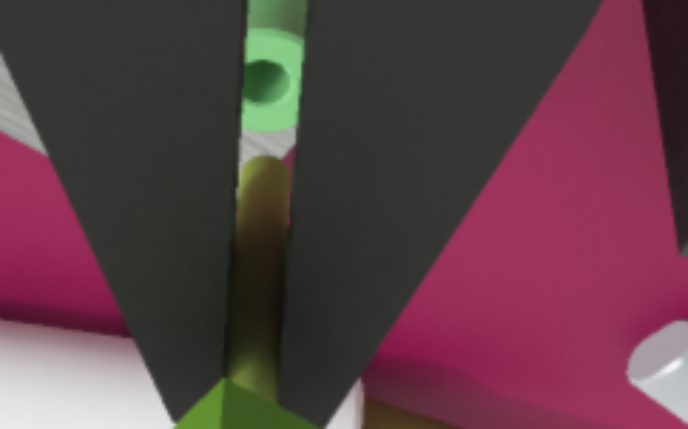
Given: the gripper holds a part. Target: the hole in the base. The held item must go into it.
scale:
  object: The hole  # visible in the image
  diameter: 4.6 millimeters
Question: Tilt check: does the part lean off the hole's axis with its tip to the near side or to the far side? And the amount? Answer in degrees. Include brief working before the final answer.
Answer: If it were straight, the part would be seen about 40° from end-on
It's seen about 39° from end-on
Its tail end leans 40 - 39 = 1° to the near side, so its tip points to the far side
So: Far side, 1 degree
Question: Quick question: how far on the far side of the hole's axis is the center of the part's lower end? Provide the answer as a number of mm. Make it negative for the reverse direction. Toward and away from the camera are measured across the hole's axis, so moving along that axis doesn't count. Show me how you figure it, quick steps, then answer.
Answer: Tip at [265, 174], hole at [263, 84]
Gap along the axis ≈ 11.8 mm
Pushed straight in, it lands at [271, 83]
Its miss has a component of 0.9 px to the near side
Scale that way ≈ 9.5 px/mm
Offset = 0.9 / 9.5 = 0.1 mm
So: -0.1
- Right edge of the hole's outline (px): [290, 85]
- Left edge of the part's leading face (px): [240, 173]
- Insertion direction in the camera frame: [0.10, -0.76, 0.64]
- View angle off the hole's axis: 38 degrees
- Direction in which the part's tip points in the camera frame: [0.10, -0.74, 0.67]
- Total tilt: 2 degrees
